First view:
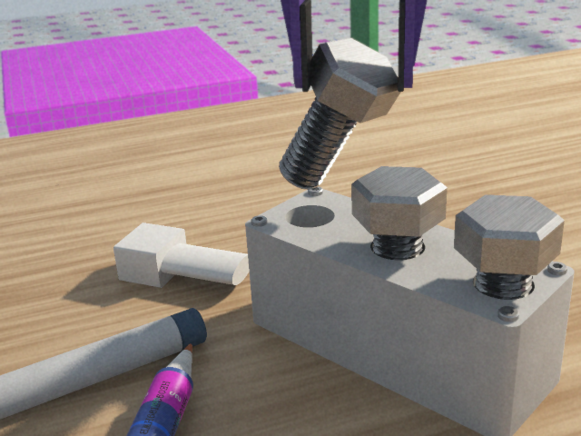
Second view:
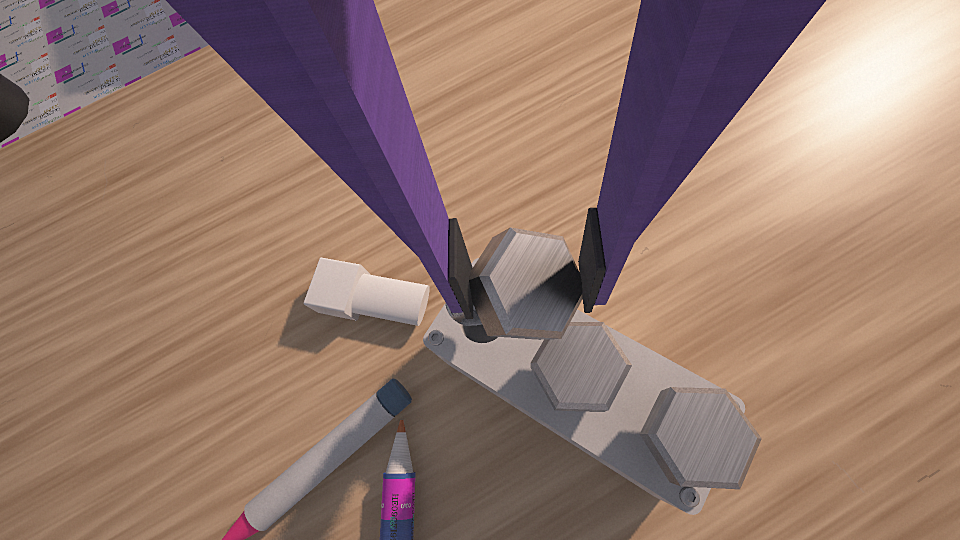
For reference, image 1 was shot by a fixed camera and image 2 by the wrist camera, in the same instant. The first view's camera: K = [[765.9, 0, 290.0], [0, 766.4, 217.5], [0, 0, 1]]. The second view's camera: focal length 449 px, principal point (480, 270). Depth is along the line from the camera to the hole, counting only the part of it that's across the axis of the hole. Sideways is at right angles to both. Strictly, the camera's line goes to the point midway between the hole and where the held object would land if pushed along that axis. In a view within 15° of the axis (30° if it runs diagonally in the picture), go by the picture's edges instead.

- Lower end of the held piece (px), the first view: (299, 174)
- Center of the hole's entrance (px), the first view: (309, 216)
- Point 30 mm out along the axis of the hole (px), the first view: (307, 151)
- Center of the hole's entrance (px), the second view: (482, 319)
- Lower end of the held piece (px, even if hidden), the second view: (467, 301)
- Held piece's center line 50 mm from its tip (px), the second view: (524, 286)
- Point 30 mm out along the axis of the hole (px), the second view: (473, 300)
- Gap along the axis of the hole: 18.2 mm
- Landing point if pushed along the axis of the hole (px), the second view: (473, 313)
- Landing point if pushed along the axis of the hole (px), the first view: (301, 212)

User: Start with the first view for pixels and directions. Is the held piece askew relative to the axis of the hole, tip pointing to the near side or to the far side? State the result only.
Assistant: Far side

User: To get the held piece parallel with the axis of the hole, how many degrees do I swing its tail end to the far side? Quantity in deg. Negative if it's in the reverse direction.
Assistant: +16

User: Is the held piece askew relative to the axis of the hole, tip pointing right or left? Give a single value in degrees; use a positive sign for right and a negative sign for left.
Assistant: -27

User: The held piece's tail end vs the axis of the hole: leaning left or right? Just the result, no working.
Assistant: Right

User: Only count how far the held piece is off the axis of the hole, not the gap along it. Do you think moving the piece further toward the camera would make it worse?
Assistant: No

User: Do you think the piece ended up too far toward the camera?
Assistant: No
